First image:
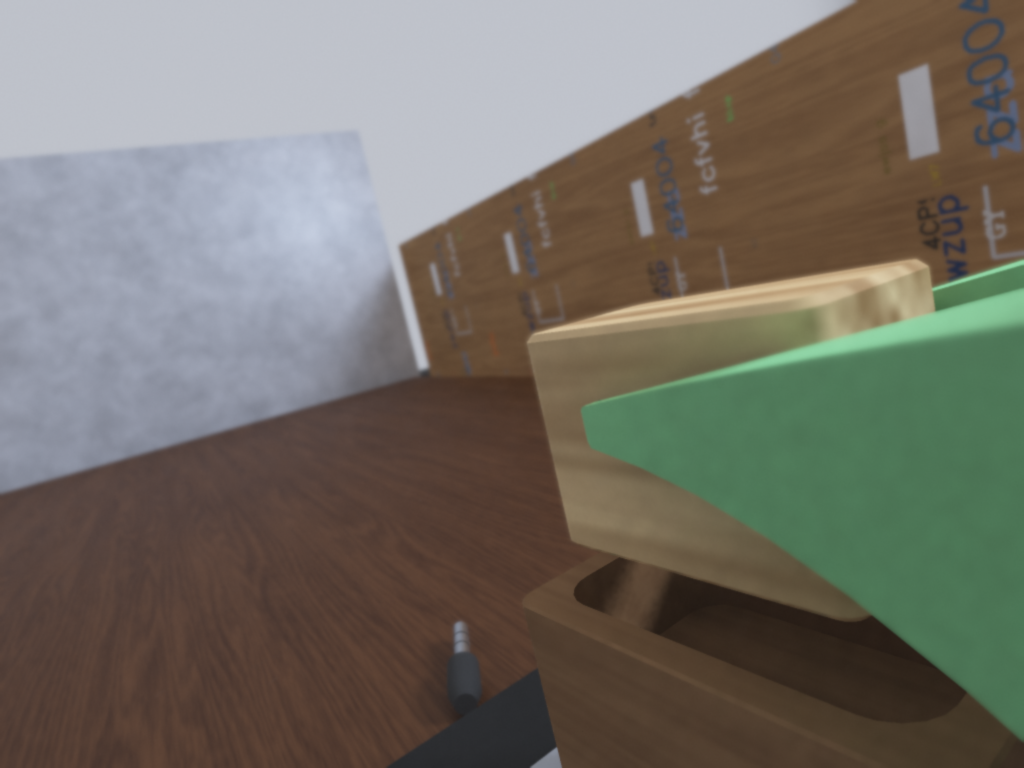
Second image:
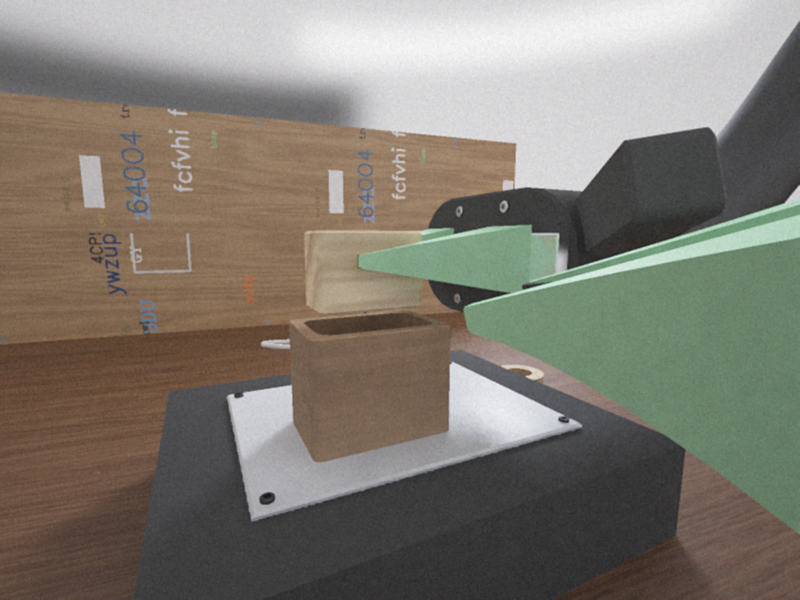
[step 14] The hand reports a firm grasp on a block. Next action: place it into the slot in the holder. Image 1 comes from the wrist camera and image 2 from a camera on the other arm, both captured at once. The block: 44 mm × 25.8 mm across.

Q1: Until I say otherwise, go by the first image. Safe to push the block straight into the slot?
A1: Yes. It's lined up and straight, so slide it straight in.
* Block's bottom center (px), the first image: (742, 537)
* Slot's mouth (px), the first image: (769, 588)
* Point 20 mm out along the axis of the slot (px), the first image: (743, 443)
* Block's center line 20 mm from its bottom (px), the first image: (715, 391)
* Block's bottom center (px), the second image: (364, 307)
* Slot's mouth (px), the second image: (368, 322)
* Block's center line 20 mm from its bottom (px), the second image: (363, 259)
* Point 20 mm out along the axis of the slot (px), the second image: (367, 276)
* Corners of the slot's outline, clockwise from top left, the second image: (300, 320), (403, 312), (438, 324), (320, 336)
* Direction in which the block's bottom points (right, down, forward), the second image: [0.00, 0.99, 0.15]
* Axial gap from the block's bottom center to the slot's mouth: 0.7 cm
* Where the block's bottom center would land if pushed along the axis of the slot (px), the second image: (364, 323)
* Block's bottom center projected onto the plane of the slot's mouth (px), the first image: (752, 586)
